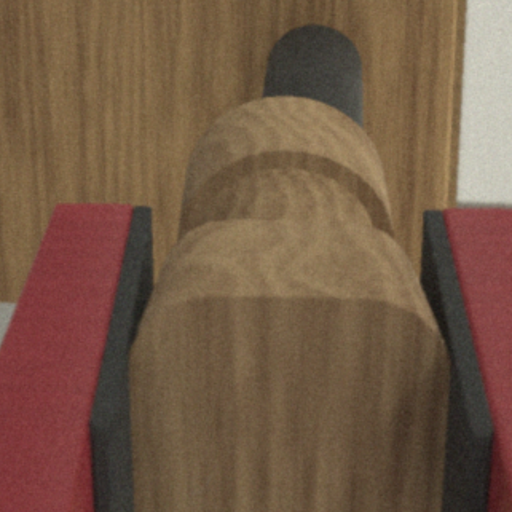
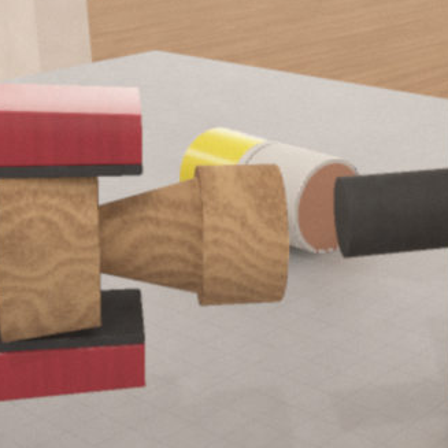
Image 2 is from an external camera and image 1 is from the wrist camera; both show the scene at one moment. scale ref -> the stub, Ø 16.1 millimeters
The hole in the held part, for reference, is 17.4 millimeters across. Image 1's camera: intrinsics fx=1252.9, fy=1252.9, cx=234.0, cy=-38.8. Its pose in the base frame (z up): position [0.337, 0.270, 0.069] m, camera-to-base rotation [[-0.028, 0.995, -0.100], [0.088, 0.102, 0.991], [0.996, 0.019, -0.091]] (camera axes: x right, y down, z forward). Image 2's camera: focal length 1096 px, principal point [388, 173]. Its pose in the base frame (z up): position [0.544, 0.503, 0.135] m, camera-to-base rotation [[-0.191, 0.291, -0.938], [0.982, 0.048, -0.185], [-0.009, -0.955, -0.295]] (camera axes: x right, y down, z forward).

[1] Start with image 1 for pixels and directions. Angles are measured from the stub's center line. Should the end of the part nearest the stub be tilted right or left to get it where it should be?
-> right
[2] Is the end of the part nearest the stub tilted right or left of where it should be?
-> left
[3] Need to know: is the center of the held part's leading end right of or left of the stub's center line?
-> Left
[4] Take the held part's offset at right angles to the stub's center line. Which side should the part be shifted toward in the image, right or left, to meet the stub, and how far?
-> Right, 3 mm
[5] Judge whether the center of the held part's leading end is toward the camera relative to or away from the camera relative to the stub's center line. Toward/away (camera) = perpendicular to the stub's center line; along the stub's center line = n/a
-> Toward
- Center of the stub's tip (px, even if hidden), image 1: [307, 157]
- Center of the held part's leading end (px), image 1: [284, 185]
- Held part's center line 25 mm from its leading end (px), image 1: [286, 292]
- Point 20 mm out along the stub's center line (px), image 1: [302, 229]
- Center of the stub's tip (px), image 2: [341, 217]
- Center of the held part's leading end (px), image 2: [277, 232]
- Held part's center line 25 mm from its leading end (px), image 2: [147, 237]
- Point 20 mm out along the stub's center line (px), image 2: [239, 226]
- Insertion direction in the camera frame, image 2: [0.97, -0.08, 0.23]
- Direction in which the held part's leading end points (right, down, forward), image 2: [0.97, -0.02, 0.25]
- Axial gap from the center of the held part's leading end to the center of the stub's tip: 12 mm
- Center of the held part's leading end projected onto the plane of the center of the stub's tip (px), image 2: [339, 227]
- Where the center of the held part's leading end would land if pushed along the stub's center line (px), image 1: [289, 143]
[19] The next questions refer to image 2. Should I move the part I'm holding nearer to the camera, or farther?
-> I should move it nearer.
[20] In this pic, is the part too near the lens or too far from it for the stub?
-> Too far
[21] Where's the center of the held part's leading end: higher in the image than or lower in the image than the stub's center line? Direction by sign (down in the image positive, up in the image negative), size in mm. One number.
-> +2
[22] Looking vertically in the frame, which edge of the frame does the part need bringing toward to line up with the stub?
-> The top edge
